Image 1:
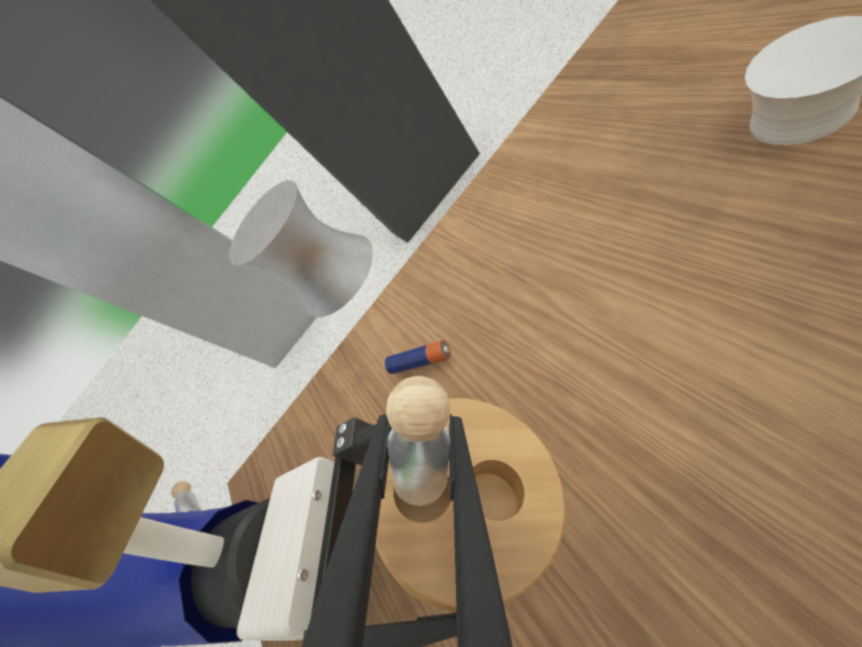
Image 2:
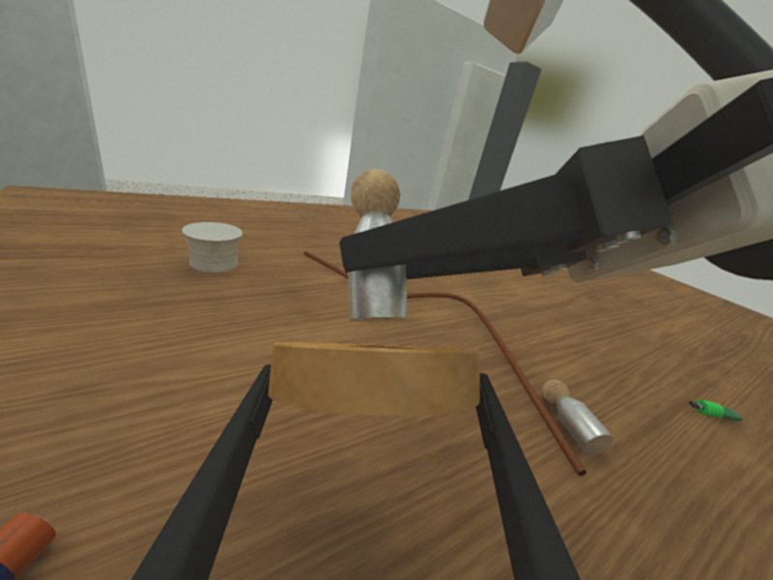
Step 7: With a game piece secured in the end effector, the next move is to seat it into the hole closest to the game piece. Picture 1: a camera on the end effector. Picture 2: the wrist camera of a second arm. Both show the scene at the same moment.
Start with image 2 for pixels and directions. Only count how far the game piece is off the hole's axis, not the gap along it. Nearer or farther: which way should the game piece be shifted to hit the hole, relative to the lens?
Farther
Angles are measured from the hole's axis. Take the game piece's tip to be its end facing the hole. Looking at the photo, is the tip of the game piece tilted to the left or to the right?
To the right.
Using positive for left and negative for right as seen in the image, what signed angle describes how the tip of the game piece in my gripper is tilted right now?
-4°
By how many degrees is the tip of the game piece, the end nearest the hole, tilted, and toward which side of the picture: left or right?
4° to the right
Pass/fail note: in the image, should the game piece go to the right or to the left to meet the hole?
To the right
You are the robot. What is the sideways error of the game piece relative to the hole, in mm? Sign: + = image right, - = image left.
-1.5 mm
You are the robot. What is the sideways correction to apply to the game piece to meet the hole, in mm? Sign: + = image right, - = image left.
+1.5 mm
